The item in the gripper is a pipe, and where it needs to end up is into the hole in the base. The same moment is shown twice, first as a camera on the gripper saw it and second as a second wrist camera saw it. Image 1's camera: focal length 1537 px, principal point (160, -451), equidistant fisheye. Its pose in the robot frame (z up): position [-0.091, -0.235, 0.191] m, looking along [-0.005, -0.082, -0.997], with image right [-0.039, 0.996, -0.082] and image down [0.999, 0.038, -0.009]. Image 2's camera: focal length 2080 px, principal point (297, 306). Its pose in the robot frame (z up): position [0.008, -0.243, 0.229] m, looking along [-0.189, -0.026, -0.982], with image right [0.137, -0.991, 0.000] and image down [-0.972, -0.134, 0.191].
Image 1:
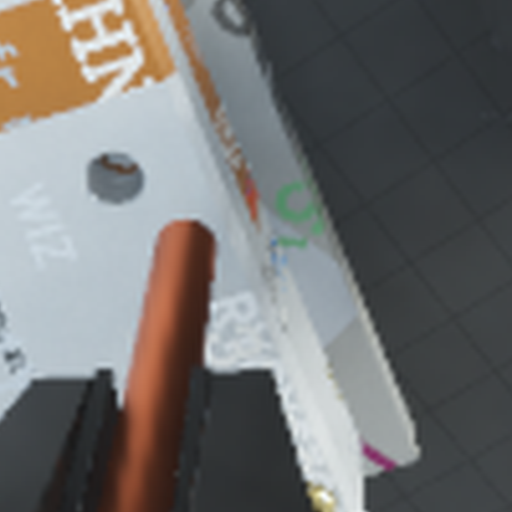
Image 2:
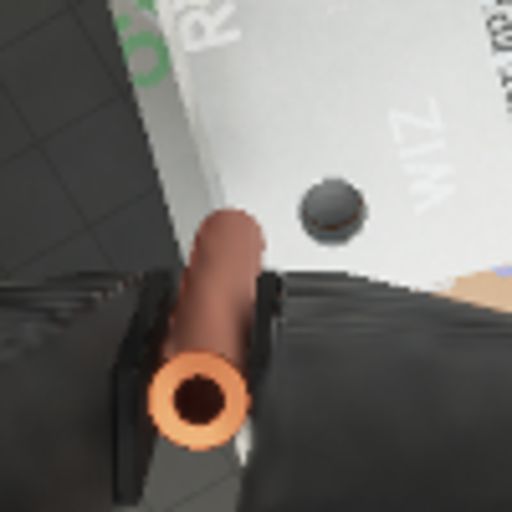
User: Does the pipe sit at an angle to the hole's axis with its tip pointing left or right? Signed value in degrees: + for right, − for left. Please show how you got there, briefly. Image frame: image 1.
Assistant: Tip at (186, 246)
30 mm back along its center line: (161, 395)
If it were straight, that would be at (161, 395)
The difference has a component of 0.0 px left
At about 12.18 px/mm, that's 0.0 / 12.18 = 0.0 mm
Its rear end leans asin(0.0 / 30) = 0° that way
Answer: 0
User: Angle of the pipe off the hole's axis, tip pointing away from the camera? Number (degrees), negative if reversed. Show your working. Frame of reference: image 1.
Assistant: Tip at (186, 246)
30 mm back along its center line: (161, 395)
If it were straight, that would be at (161, 395)
The difference has a component of 0.0 px towards the camera
At about 9.95 px/mm, that's 0.0 / 9.95 = 0.0 mm
Its rear end leans asin(0.0 / 30) = 0° that way
Answer: 0
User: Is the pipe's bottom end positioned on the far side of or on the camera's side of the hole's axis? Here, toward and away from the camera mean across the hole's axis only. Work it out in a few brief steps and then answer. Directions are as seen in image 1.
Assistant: Tip at (186, 246), hole at (114, 179)
Gap along the axis ≈ 19.0 mm
Pushed straight in, it lands at (197, 175)
Its miss has a component of 21.5 px towards the camera
Scale that way ≈ 8.0 px/mm
Offset = 21.5 / 8.0 = 2.7 mm
Answer: camera's side
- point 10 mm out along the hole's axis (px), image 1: (103, 214)
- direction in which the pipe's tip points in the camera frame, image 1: [0.08, 0.01, 1.00]
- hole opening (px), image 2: (332, 212)
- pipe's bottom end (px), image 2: (229, 243)
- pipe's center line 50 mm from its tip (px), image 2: (205, 367)
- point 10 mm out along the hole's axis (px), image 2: (334, 227)
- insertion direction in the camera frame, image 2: [0.00, -0.19, 0.98]
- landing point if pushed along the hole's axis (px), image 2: (236, 211)
